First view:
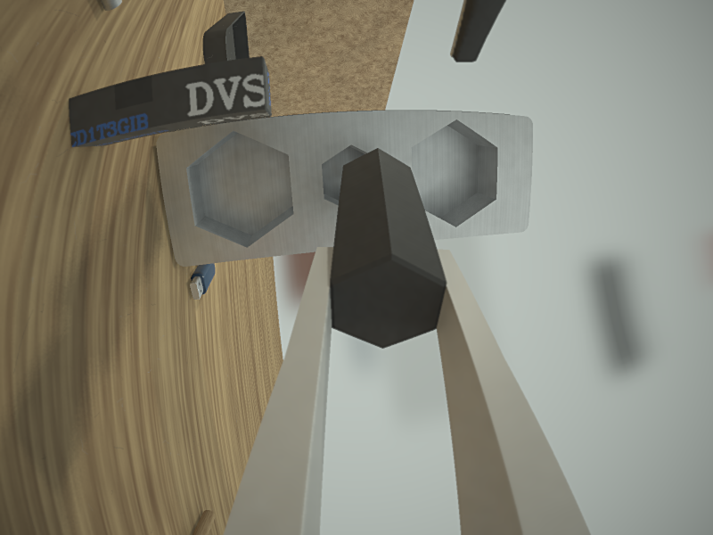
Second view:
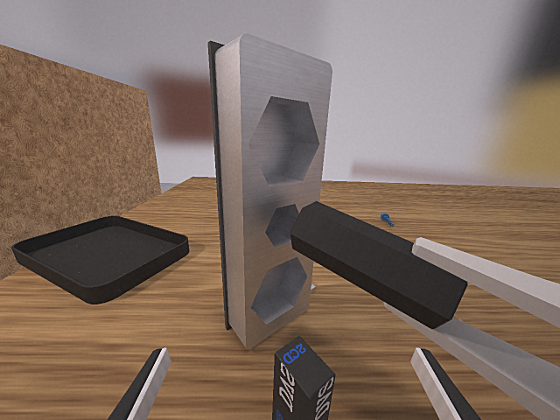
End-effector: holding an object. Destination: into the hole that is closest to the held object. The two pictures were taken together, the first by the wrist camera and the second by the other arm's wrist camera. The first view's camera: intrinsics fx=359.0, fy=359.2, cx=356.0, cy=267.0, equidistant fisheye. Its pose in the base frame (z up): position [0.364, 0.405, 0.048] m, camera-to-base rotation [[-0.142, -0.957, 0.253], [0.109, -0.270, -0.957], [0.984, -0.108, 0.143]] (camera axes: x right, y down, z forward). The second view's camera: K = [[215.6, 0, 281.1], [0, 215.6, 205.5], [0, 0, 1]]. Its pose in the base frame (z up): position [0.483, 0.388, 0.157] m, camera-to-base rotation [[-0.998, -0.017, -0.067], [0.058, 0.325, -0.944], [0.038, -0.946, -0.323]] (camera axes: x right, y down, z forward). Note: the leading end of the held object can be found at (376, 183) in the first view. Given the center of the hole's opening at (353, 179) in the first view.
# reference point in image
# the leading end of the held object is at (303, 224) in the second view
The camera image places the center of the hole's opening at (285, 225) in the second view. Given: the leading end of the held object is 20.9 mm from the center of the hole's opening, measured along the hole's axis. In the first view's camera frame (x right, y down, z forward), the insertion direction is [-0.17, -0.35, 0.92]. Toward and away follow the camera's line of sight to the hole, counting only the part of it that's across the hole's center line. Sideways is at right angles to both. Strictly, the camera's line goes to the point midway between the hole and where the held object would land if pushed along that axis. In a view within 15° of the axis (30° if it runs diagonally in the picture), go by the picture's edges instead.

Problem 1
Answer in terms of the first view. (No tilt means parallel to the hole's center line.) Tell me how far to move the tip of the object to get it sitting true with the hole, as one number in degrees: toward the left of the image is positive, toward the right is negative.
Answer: 10°
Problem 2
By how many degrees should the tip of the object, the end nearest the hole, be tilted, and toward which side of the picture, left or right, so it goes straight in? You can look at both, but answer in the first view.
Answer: 10° to the left
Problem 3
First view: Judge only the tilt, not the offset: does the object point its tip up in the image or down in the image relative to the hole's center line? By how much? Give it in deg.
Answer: up, 16°
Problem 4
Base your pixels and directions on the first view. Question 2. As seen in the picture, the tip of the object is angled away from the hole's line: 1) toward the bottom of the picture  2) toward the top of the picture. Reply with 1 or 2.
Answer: 2
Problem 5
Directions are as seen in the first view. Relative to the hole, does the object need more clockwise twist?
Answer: No.
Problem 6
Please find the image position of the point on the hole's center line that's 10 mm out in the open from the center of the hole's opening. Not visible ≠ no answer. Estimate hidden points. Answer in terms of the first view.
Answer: (355, 181)
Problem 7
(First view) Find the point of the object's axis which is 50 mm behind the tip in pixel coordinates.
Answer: (380, 230)
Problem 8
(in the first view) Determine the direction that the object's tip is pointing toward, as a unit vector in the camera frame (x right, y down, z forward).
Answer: [0.01, -0.60, 0.80]
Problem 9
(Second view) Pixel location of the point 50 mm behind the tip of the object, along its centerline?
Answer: (366, 255)
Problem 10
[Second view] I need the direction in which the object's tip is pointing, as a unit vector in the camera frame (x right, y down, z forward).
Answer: [-0.80, -0.39, 0.45]
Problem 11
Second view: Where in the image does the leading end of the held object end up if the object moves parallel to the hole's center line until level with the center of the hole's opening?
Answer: (285, 215)
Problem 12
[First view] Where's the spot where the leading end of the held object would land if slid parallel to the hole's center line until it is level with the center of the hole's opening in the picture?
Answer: (368, 178)
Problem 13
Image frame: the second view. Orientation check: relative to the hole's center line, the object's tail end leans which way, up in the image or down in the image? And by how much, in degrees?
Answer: down, 1°
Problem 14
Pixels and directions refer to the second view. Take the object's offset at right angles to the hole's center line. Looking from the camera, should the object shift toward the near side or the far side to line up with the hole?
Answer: Far side
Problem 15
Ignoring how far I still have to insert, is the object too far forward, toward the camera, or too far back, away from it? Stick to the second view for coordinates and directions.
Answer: It's too far forward.
